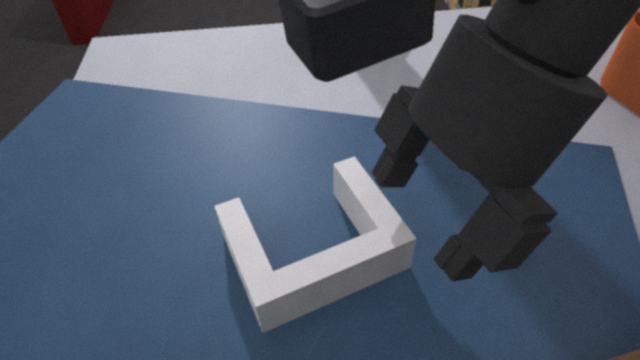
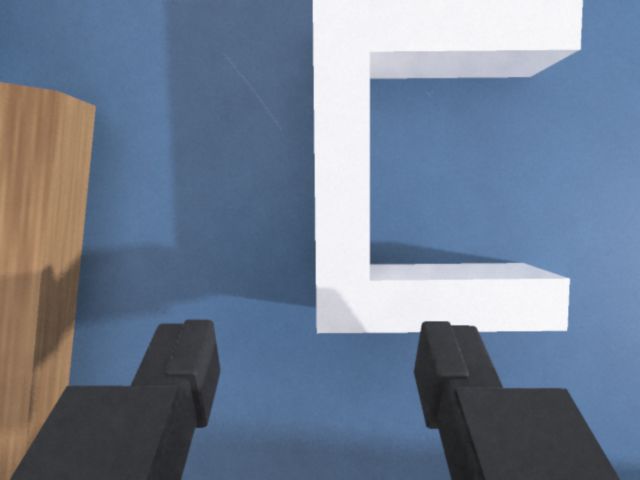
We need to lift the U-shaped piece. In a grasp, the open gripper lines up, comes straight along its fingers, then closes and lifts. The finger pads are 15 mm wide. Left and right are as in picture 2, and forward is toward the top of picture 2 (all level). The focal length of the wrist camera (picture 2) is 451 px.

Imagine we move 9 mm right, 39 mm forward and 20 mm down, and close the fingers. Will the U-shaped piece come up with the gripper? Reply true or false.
true

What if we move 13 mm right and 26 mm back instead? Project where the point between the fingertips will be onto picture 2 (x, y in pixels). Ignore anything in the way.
(368, 446)

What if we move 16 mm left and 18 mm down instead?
(263, 325)
